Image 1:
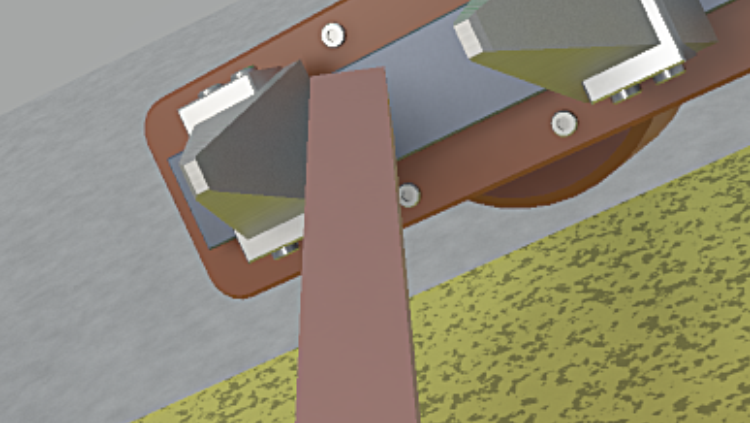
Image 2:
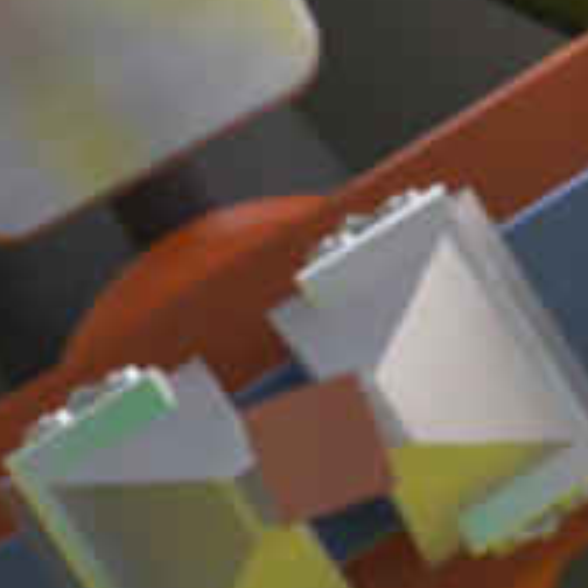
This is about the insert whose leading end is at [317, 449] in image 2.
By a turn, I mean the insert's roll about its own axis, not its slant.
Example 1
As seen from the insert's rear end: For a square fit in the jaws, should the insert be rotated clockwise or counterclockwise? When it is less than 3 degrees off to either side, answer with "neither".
clockwise

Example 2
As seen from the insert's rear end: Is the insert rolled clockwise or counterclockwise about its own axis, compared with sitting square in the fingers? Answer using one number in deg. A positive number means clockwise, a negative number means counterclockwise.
-12.3
